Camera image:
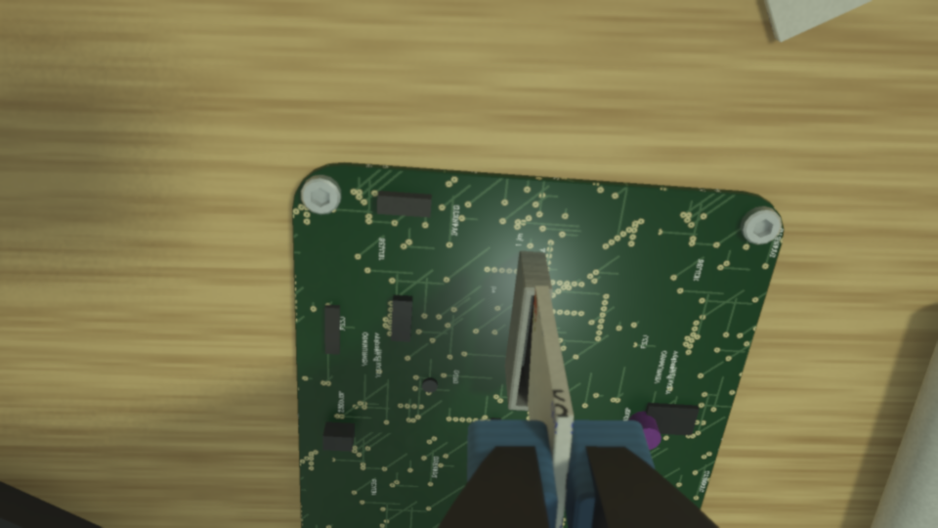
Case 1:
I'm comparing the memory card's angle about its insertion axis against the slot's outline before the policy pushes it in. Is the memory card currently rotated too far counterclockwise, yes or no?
Yes.
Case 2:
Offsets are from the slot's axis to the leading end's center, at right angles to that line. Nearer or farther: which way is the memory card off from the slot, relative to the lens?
Nearer
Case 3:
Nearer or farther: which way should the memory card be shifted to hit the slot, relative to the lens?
Farther
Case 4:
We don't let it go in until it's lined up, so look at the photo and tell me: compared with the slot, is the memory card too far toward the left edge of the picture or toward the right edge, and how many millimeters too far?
Toward the right edge, 1.5 mm
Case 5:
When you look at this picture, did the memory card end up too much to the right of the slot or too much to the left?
right
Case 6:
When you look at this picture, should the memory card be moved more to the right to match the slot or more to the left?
left
